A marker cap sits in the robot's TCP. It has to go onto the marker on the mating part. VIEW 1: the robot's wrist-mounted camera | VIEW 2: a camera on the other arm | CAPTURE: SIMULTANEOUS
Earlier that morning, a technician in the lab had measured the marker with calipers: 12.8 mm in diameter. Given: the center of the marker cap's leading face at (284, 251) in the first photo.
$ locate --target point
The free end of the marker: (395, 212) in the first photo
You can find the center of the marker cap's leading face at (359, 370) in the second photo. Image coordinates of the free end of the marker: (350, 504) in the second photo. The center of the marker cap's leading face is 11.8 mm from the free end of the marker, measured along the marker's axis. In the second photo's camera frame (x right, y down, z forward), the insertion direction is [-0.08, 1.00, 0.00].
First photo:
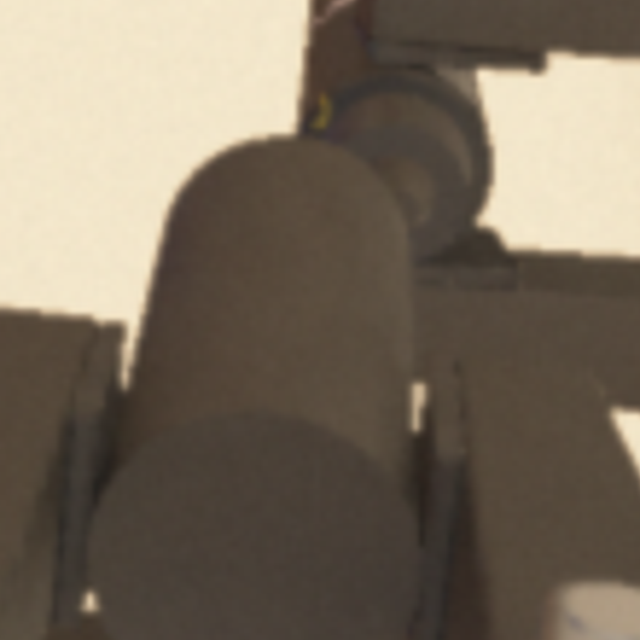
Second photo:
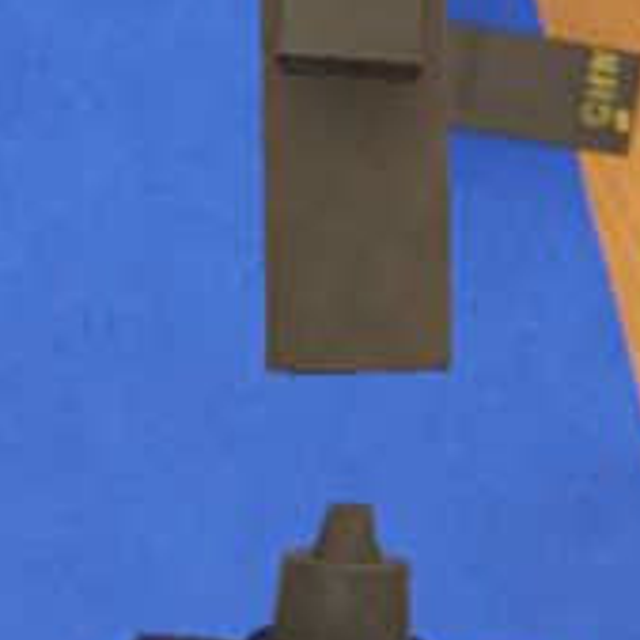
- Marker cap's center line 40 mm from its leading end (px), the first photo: (255, 548)
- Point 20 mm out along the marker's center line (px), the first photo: (400, 299)
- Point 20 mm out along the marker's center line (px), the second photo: (368, 282)
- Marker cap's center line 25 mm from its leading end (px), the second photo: (354, 109)
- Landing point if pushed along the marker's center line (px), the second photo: (349, 493)
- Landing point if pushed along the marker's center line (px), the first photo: (289, 203)

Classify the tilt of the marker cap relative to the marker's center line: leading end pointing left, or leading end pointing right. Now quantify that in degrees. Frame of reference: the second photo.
Right, 5°

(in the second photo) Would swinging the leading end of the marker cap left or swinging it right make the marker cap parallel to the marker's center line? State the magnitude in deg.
Left, 5°

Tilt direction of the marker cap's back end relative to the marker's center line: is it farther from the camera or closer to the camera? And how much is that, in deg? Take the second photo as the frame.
0°

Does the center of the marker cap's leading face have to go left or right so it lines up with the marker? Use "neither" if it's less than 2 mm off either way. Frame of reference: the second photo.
neither

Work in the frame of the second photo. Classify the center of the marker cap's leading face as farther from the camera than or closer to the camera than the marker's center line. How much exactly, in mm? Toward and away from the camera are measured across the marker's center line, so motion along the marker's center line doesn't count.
Farther, 8 mm

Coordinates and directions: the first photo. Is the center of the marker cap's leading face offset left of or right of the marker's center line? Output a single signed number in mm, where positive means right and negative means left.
-8
